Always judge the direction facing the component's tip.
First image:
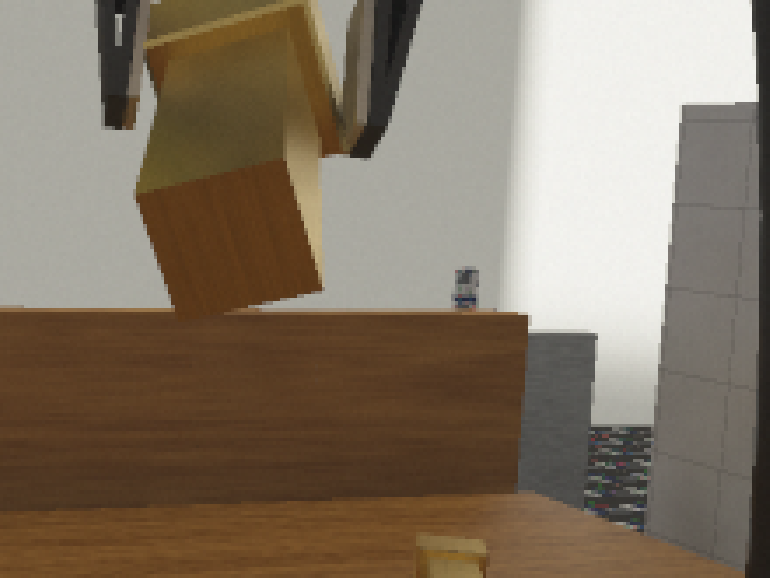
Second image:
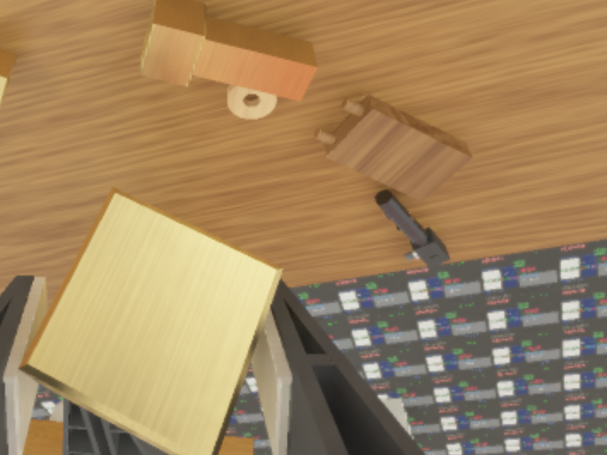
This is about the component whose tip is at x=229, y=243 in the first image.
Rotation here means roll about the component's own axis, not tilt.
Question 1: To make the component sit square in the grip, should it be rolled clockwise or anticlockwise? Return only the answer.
Clockwise
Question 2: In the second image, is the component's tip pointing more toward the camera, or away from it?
Away
